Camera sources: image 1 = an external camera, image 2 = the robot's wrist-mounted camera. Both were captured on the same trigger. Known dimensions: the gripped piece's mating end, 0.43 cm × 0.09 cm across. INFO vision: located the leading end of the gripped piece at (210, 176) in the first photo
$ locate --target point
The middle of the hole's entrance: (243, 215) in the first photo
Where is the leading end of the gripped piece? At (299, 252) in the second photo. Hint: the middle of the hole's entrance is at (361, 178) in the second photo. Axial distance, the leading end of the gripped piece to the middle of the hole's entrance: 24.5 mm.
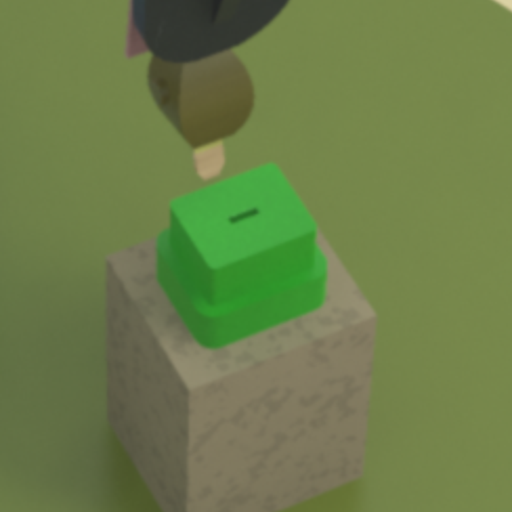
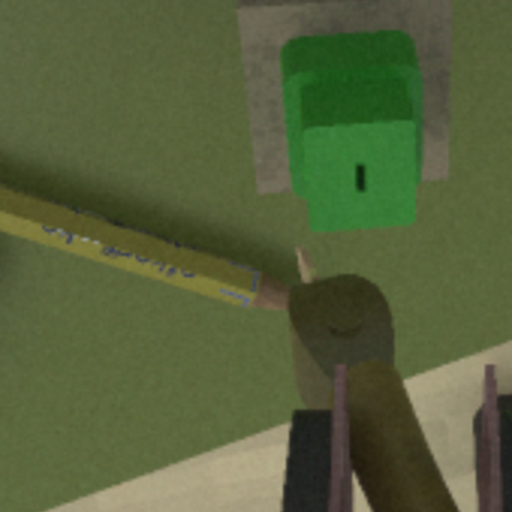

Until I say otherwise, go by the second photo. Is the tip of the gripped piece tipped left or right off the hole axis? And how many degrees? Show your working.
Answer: Tip at (299, 252)
30 mm back along its center line: (384, 445)
If it were straight, that would be at (318, 457)
The difference has a component of 67.3 px right
At about 9.96 px/mm, that's 67.3 / 9.96 = 6.8 mm
Its back end leans asin(6.8 / 30) = 13° that way, so its tip points left
So: 13° left
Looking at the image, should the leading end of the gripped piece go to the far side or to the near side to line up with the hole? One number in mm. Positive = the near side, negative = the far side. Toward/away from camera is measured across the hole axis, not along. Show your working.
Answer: The second photo: tip at (299, 252), hole at (361, 178)
The first photo: tip at (210, 176), hole at (243, 215)
Let g be the gap along the axis, d the offset away from the second photo's camera, and s the offset to the right in the second photo
s ≈ -8.7 mm
In the second photo it looks 7.3 mm out along the axis: 0.65 g + 0.76 d + 0.03 s = 7.3
In the first photo it looks -4.8 mm across the axis (right is positive): 0.85 d - 0.53 s = -4.8
Solving: g = 24.6 mm, d = -11.1 mm
So: -11.1
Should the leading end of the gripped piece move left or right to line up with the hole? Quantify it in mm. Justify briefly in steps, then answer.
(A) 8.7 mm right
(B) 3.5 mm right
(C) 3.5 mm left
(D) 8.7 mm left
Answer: Tip at (299, 252), hole at (361, 178)
Gap along the axis ≈ 24.5 mm
Pushed straight in, it lands at (286, 119)
Its miss has a component of 67.4 px left
Scale that way ≈ 7.72 px/mm
Offset = 67.4 / 7.72 = 8.7 mm
So: A
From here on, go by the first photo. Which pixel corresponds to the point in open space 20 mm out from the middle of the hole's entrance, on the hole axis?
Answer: (246, 128)
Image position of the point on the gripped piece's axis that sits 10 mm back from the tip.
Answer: (204, 120)
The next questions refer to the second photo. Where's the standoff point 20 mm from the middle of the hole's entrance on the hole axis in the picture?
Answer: (376, 283)
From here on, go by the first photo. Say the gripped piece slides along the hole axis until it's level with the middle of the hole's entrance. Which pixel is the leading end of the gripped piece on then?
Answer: (208, 283)
